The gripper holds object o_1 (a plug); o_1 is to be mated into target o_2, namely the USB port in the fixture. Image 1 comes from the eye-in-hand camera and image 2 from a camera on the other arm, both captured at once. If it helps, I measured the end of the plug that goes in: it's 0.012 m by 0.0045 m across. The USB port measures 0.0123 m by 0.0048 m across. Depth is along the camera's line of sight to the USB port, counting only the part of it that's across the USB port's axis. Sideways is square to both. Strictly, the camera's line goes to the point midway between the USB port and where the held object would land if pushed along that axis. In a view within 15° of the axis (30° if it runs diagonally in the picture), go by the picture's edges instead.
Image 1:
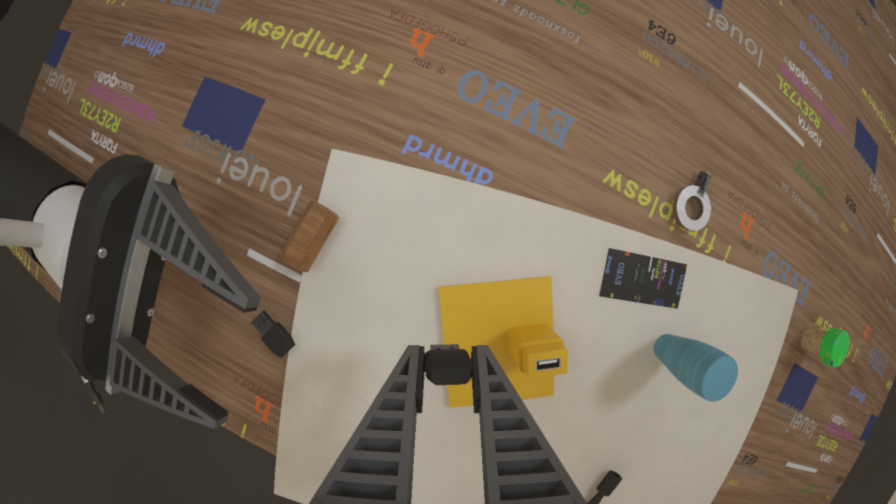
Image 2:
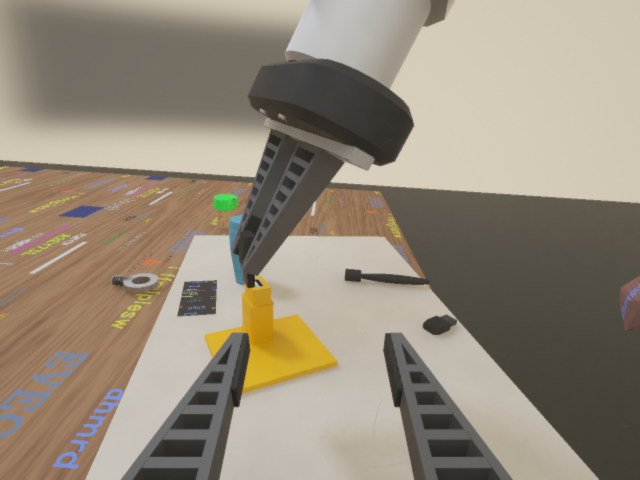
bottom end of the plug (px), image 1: [444, 349]
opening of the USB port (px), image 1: [548, 364]
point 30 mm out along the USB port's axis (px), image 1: [565, 387]
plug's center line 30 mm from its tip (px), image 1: [450, 375]
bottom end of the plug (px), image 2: [249, 284]
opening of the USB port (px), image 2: [257, 283]
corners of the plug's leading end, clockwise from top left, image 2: [243, 280], [250, 279], [255, 287], [247, 288]
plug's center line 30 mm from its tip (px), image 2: [247, 235]
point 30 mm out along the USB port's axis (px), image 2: [258, 245]
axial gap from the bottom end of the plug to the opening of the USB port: 28.2 mm
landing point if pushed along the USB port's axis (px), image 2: [249, 325]
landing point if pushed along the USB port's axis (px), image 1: [443, 330]
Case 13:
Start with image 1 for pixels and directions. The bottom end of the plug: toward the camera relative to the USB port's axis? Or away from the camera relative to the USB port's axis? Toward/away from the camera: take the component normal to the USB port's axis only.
toward
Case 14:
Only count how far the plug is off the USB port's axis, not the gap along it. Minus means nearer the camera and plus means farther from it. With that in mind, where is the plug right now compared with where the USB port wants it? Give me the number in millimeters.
-39.9 mm
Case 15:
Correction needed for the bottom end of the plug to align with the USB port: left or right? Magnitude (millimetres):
right, 41.1 mm
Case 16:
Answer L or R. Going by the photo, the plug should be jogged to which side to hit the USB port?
R
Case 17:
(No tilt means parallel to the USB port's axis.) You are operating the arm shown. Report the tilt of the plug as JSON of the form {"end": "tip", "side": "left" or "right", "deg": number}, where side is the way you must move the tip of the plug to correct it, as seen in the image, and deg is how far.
{"end": "tip", "side": "right", "deg": 3}
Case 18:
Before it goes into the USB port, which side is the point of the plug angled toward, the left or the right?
It's angled toward the left.
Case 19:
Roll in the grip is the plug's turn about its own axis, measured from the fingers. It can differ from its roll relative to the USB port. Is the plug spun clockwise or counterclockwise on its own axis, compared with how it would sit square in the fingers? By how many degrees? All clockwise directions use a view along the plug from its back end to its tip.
0°
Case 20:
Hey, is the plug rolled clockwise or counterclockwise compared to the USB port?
clockwise
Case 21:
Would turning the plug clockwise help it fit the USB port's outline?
No.
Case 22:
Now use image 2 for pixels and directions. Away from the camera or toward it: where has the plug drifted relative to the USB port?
Toward it
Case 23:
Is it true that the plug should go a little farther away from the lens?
Yes
